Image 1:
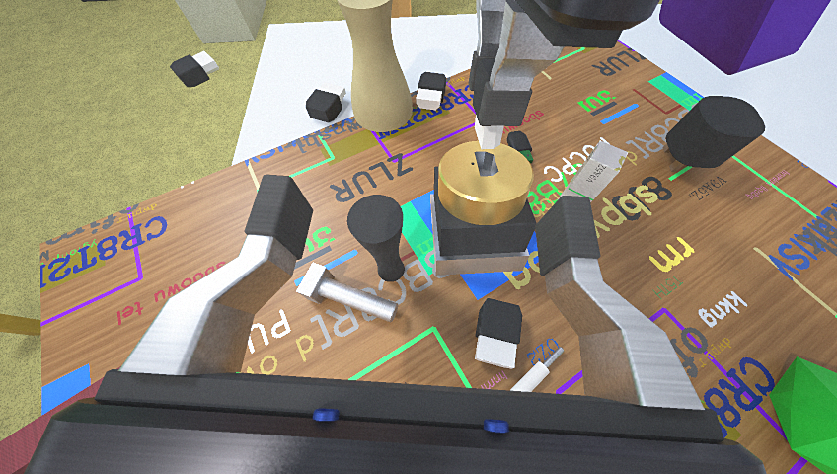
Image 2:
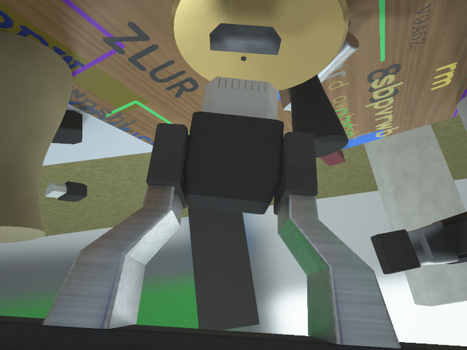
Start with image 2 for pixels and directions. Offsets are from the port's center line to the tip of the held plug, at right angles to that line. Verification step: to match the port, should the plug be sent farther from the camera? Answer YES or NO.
NO

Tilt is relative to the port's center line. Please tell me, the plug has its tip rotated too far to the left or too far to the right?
Too far to the right.

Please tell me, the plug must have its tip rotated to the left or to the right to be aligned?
To the left.

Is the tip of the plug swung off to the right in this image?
Yes.
